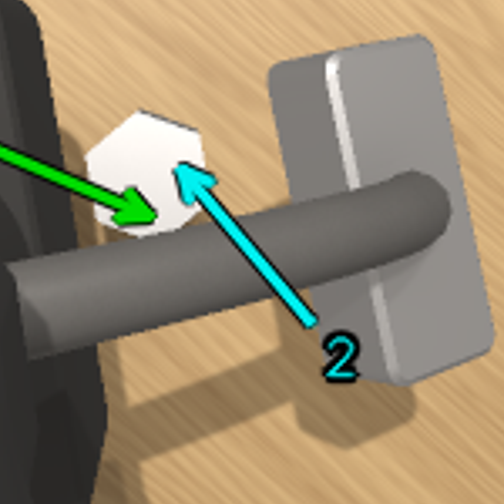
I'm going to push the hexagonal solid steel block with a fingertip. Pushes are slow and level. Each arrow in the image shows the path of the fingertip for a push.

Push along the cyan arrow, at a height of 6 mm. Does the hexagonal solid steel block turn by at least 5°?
Yes
